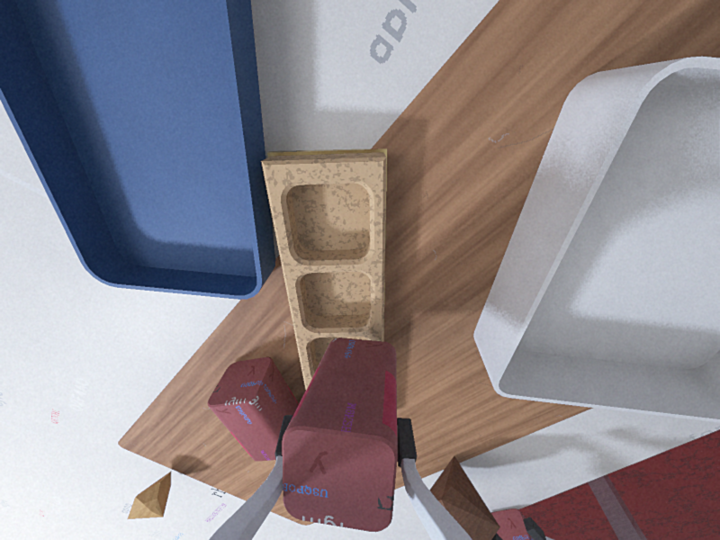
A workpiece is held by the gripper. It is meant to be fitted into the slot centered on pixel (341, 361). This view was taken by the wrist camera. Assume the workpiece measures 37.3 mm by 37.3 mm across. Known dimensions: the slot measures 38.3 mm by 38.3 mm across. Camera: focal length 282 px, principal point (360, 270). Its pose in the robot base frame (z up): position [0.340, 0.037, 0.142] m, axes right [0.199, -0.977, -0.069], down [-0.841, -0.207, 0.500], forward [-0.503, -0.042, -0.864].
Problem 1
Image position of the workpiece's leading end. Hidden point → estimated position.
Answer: (361, 370)
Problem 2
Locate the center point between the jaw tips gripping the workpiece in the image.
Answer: (347, 422)
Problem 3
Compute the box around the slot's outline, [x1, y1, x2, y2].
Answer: [307, 338, 372, 382]
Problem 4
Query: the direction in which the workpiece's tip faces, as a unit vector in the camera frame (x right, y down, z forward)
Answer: [0.12, -0.20, 0.97]
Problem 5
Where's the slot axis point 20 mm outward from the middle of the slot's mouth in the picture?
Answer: (339, 389)
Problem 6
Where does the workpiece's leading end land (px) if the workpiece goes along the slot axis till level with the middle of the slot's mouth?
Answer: (360, 346)
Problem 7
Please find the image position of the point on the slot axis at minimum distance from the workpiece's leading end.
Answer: (340, 385)
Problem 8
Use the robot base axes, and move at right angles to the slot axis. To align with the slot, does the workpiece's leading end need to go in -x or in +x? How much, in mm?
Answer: -x, 15.1 mm
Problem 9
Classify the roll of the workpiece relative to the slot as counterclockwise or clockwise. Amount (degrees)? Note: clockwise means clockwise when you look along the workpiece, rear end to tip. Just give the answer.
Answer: Clockwise, 3.1°
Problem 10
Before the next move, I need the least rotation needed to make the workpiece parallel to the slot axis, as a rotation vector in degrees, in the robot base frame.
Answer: [11, -17, -1]
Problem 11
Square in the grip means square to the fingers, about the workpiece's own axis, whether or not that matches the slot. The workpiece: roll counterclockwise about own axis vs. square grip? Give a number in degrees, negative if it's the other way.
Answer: -0.1
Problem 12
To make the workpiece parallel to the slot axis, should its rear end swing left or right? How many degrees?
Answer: Right, 7.7°
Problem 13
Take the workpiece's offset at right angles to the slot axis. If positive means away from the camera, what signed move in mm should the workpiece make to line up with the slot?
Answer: +13.4 mm
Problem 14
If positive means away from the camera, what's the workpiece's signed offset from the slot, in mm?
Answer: -13.4 mm
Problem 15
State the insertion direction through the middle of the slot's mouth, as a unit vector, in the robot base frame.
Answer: [-0.02, 0.07, -1.00]
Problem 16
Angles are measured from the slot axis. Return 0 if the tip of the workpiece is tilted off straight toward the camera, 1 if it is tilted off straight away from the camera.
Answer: 1
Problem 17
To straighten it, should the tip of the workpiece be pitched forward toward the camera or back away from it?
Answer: The tip should be pitched forward toward the camera.
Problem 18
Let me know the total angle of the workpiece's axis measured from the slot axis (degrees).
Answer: 19.8°
